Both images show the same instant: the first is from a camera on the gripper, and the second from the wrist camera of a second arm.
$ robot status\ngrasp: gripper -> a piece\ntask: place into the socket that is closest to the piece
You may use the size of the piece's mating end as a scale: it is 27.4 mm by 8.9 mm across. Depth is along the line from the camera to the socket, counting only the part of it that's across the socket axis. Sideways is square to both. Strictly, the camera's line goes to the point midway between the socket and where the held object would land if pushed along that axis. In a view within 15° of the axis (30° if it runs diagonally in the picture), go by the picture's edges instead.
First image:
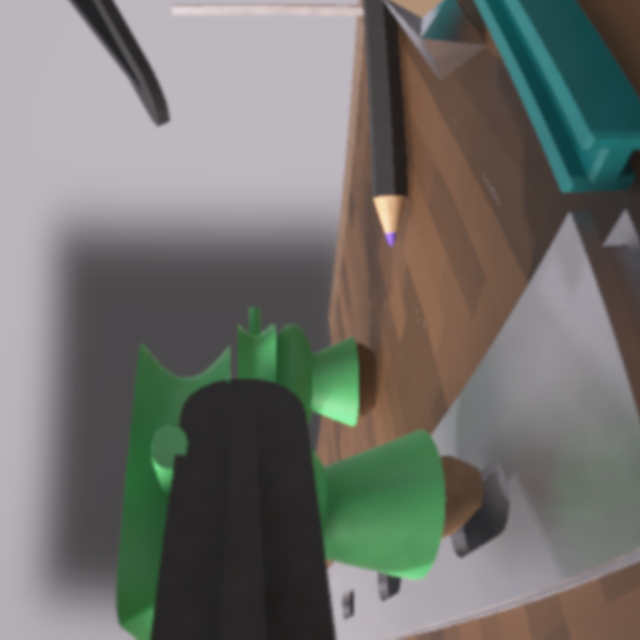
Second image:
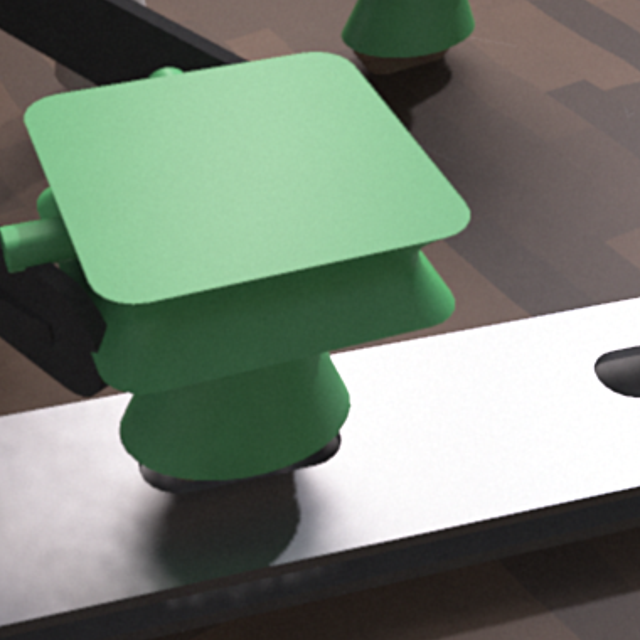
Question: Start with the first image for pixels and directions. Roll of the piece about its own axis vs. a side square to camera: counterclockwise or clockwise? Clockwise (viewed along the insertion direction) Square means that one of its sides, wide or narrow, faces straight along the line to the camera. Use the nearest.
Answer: Counterclockwise
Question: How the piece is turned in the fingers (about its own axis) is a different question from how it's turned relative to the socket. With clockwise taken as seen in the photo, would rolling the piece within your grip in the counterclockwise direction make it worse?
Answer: No
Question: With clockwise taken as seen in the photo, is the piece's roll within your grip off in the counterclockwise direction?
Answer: No
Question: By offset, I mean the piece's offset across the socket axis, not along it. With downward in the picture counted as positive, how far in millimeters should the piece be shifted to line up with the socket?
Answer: +2 mm
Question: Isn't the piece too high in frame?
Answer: Yes
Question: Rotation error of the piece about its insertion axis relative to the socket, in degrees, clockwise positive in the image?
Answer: -4
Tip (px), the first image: [463, 502]
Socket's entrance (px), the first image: [475, 513]
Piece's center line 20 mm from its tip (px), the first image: [336, 512]
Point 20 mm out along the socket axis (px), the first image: [350, 525]
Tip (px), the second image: [236, 451]
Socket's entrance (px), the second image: [241, 450]
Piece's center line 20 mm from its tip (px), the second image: [236, 346]
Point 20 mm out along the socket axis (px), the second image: [241, 347]
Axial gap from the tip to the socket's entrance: 2 mm
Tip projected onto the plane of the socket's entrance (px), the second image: [236, 461]
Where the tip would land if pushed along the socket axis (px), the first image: [476, 500]
